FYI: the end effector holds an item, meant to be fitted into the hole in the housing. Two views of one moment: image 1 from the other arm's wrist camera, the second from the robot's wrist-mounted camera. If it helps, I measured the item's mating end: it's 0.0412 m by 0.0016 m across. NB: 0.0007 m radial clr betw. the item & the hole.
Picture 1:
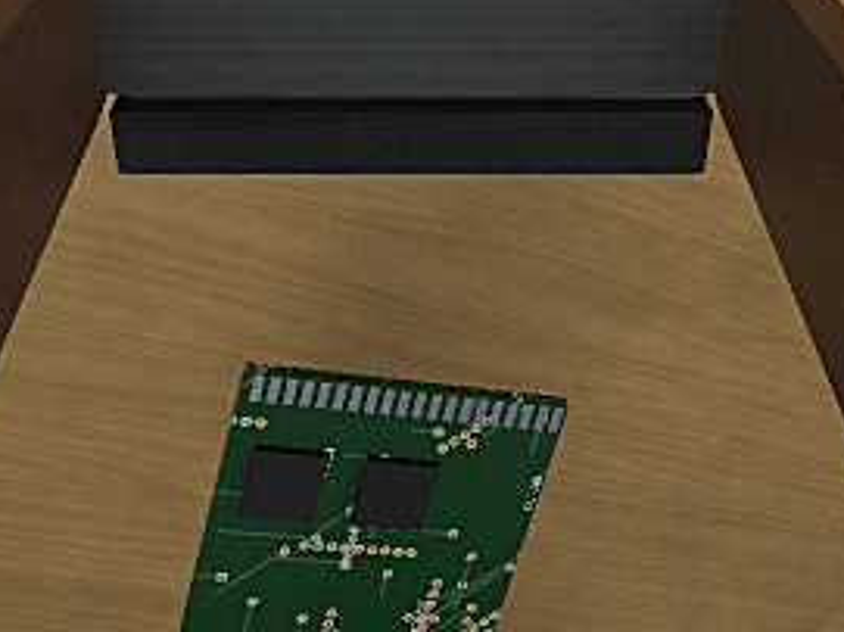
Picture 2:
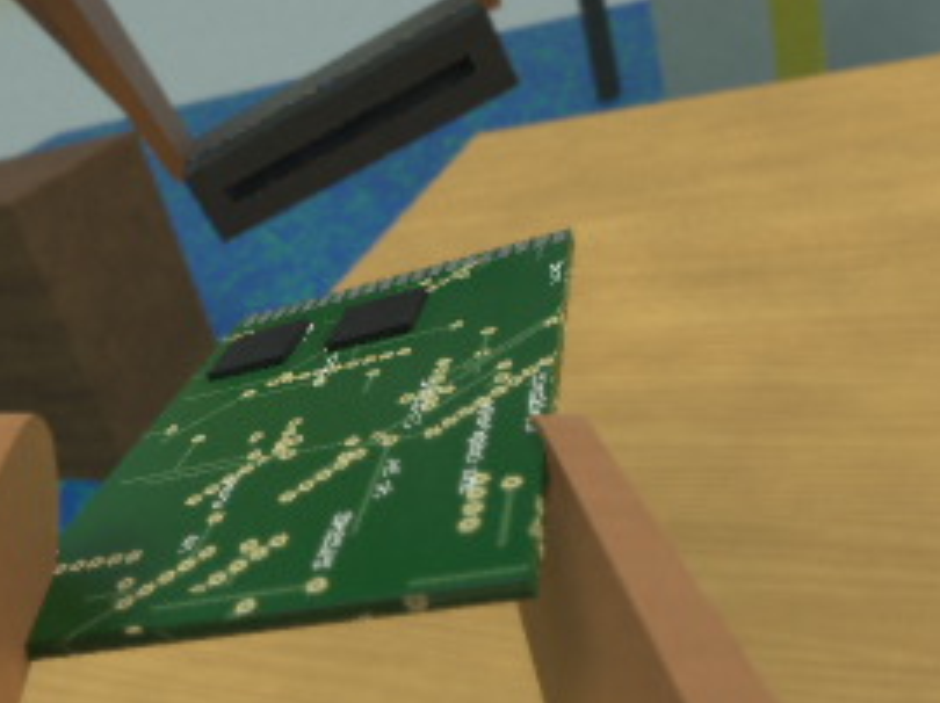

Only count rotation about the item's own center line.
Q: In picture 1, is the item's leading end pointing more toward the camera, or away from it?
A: toward

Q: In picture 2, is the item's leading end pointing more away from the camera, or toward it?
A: away

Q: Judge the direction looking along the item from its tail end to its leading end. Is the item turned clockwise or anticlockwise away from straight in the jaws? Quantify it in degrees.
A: anticlockwise, 22 deg
